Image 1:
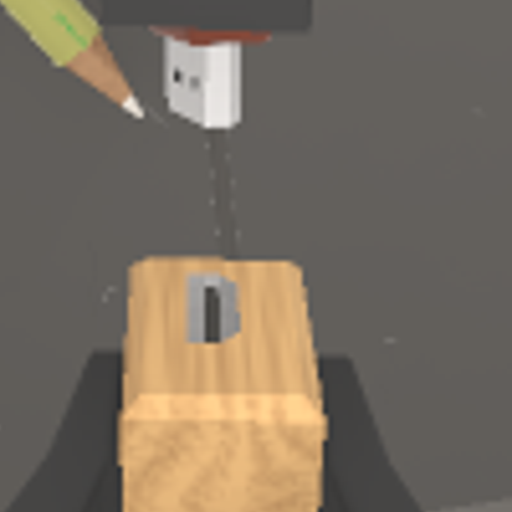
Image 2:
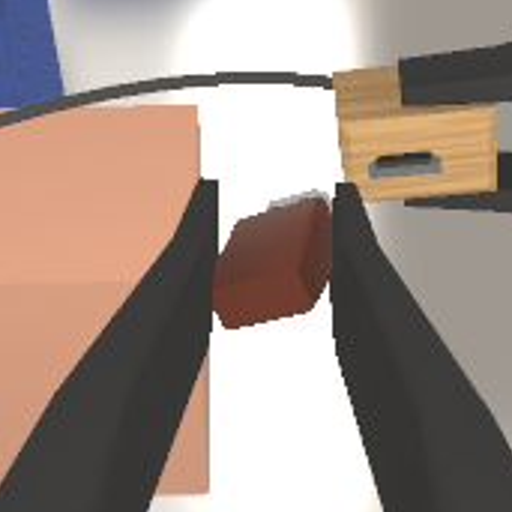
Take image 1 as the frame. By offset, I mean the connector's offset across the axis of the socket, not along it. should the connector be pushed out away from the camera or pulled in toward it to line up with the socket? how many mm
pulled in toward the camera, 22.2 mm
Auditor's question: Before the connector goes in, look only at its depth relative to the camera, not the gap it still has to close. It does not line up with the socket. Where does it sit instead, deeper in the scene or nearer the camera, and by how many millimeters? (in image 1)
Deeper in the scene, 22.2 mm
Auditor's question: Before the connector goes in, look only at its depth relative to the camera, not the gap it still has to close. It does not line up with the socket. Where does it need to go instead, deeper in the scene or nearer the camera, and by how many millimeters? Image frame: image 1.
Nearer the camera, 22.2 mm
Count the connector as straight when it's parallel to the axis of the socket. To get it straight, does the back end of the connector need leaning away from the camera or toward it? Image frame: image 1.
Toward the camera
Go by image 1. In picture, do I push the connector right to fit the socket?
Yes
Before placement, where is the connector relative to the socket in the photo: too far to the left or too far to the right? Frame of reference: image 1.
It's too far to the left.
